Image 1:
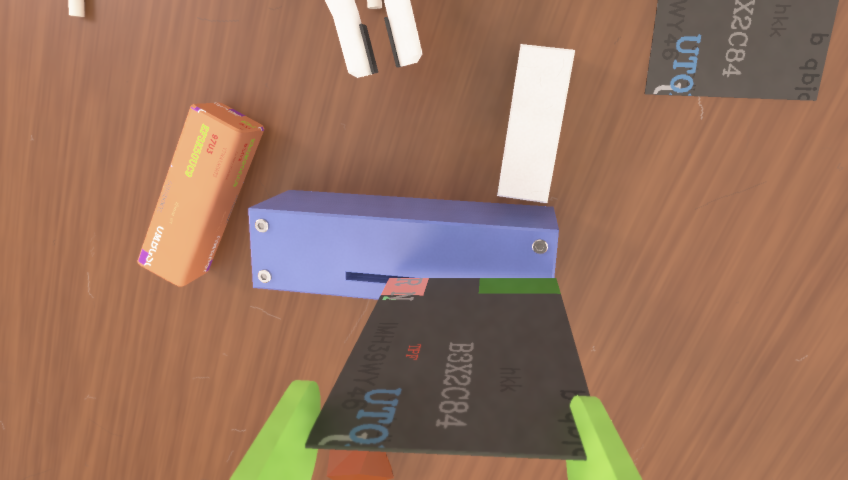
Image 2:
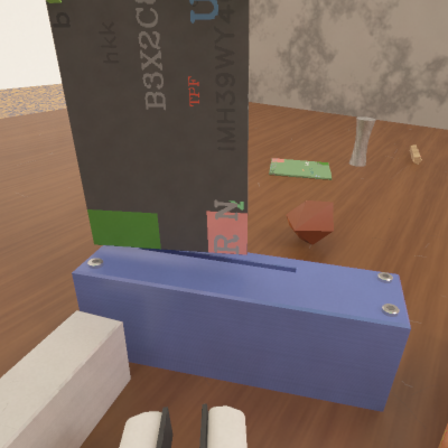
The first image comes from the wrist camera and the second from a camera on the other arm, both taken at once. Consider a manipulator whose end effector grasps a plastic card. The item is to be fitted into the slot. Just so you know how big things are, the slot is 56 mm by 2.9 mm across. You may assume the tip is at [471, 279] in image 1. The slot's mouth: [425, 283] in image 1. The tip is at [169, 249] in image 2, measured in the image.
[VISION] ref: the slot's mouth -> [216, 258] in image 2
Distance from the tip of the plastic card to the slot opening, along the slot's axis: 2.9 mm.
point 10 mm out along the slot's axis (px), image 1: [420, 293]
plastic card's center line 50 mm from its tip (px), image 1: [462, 354]
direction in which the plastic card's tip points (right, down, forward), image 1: [0.13, -0.29, 0.95]
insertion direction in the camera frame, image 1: [0.17, -0.27, 0.95]
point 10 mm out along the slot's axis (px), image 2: [216, 232]
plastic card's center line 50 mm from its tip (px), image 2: [153, 90]
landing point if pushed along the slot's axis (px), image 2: [169, 256]
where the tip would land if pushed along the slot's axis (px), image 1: [472, 276]

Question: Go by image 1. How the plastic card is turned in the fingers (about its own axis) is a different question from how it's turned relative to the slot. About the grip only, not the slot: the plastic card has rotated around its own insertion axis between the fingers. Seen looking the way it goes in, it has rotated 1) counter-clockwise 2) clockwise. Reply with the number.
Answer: 1

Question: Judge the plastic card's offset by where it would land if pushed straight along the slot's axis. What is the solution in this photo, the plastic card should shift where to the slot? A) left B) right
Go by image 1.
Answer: A

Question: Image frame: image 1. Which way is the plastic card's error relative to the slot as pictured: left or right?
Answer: Right

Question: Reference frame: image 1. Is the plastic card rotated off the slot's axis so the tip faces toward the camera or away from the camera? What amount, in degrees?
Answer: 0°

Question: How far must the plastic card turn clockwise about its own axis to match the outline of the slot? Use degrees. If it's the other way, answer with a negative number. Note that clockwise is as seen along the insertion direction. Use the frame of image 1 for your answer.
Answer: 4

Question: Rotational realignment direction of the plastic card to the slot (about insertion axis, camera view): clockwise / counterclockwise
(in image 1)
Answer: clockwise

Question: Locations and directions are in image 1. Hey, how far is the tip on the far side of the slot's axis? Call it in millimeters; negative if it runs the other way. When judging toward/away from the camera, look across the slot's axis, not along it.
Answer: -8.5

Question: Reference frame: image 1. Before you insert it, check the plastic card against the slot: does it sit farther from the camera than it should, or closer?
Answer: Closer
